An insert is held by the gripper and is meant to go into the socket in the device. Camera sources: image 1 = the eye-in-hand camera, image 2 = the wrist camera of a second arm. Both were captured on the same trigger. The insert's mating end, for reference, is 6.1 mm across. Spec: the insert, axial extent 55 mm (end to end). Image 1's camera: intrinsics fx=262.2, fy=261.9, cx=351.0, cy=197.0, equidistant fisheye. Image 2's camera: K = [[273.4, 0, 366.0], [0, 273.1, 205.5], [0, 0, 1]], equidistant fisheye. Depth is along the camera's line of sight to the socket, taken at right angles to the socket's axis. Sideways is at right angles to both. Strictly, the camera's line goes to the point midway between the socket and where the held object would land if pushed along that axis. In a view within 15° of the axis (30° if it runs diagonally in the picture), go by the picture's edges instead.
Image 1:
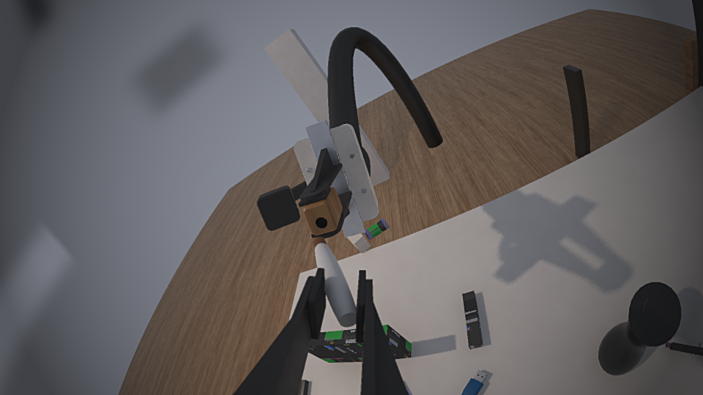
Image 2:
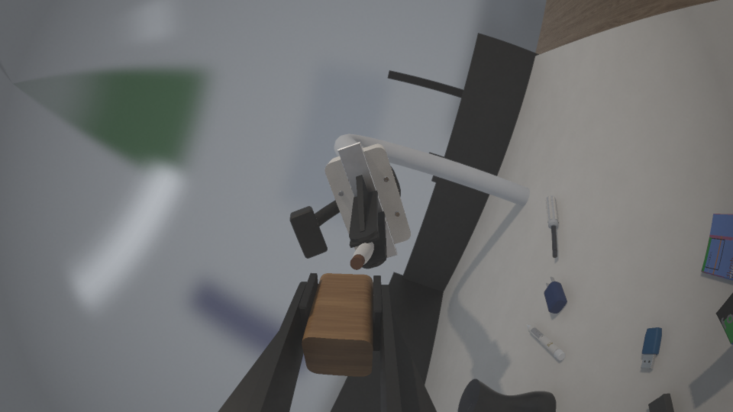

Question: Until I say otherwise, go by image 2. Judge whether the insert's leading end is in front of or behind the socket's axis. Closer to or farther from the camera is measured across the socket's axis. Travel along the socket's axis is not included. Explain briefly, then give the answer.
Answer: Image 2: tip at x=356, y=263, socket at x=352, y=291
Image 1: tip at x=319, y=242, socket at x=321, y=222
Let g be the gap along the axis, d the offset away from image 2's camera, and s the offset to the right in image 2
s ≈ 0.3 mm
In image 2 it looks 13.0 mm out along the axis: 0.61 g - 0.79 d = 13.0
In image 1 it looks 2.6 mm across the axis (right is positive): 0.68 d + 0.74 s = 2.6
Solving: g = 25.8 mm, d = 3.5 mm
Final answer: Behind
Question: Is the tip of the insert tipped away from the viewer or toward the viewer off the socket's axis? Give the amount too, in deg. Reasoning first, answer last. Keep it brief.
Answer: Tip at x=356, y=263
50 mm back along its center line: x=368, y=246
If it were straight, that would be at x=360, y=221
The difference has a component of 22.2 px away from the viewer
At about 1.44 px/mm, that's 22.2 / 1.44 = 15.4 mm
Its back end leans asin(15.4 / 50) = 18° that way, so its tip points toward the viewer
Final answer: Toward, 18°
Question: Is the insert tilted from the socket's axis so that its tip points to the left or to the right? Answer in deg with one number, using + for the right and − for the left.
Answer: -7
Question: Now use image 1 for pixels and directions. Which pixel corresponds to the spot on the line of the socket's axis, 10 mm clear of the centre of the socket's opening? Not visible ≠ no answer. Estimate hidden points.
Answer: x=318, y=230
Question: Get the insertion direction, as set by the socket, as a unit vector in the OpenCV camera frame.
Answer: [0.07, -0.31, 0.95]
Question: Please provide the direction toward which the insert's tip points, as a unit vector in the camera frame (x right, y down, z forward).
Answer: [-0.27, -0.29, 0.92]
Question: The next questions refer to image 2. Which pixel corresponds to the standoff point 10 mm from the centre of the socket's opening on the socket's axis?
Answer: x=354, y=276
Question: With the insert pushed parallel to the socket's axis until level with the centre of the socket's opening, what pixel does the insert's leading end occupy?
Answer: x=352, y=299
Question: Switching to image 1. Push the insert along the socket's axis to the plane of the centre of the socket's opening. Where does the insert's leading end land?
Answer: x=327, y=221
